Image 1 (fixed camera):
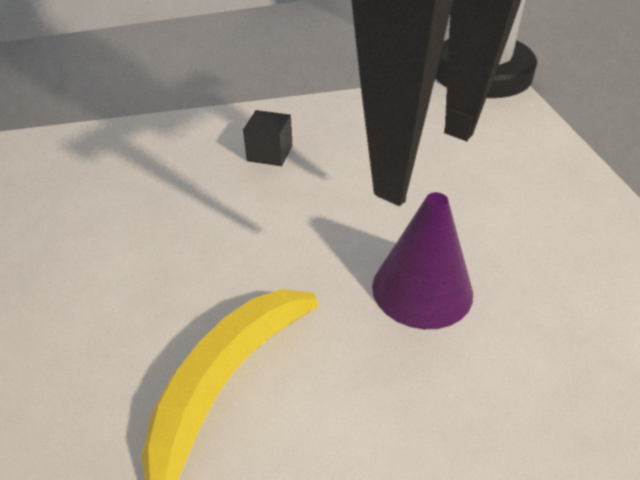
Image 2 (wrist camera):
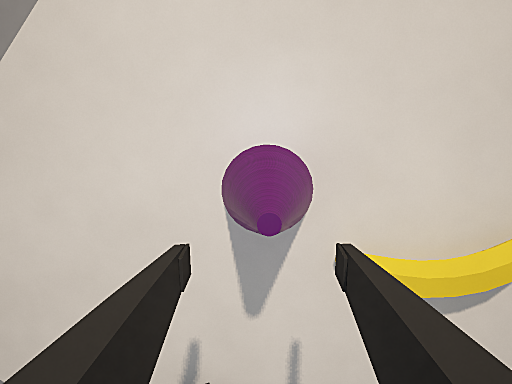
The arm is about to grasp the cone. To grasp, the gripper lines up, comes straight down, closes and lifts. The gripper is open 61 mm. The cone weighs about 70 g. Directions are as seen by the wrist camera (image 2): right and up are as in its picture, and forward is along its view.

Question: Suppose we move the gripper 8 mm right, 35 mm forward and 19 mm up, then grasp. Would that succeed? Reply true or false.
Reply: true

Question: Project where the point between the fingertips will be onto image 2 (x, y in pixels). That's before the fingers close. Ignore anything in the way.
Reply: (276, 209)
